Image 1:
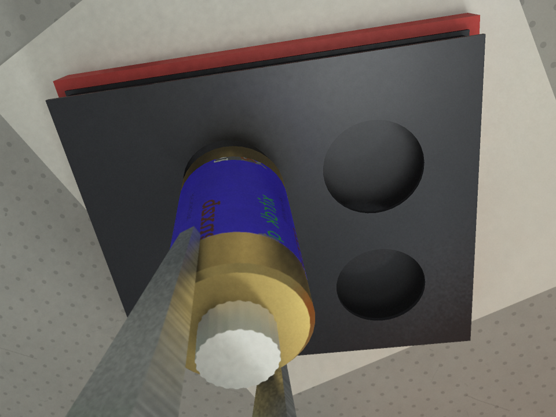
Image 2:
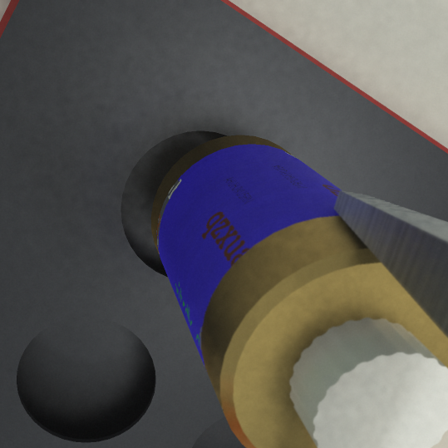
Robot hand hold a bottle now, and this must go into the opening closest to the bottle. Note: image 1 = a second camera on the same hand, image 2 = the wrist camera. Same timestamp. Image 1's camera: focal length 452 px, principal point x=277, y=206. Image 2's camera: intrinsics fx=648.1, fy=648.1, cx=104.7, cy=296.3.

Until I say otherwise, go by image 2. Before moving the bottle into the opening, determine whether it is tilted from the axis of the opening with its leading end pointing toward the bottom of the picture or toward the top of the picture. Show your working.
Leading end at x=229, y=214
50 mm back along its center line: x=280, y=280
If it were straight, that would be at x=271, y=255
The difference has a component of 26.0 px toward the bottom of the picture
At about 3.93 px/mm, that's 26.0 / 3.93 = 6.6 mm
Its tail end leans asin(6.6 / 50) = 8° that way, so its leading end points toward the top of the picture
Final answer: Up

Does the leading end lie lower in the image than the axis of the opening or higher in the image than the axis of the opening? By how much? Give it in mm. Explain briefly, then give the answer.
Leading end at x=229, y=214, opening at x=196, y=208
Gap along the axis ≈ 20.7 mm
Pushed straight in, it lands at x=217, y=202
Its miss has a component of 6.4 px toward the top of the picture
Scale that way ≈ 2.86 px/mm
Offset = 6.4 / 2.86 = 2.2 mm
Final answer: 2.2 mm higher

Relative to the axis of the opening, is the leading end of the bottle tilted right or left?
Left
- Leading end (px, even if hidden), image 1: x=233, y=192
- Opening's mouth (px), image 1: x=231, y=186
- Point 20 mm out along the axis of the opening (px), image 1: x=226, y=202
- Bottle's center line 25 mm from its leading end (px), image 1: x=234, y=218
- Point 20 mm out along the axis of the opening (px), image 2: x=206, y=221
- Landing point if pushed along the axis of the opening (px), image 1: x=238, y=176

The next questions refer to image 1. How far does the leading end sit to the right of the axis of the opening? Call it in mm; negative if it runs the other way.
2.0

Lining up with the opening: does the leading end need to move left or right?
Left
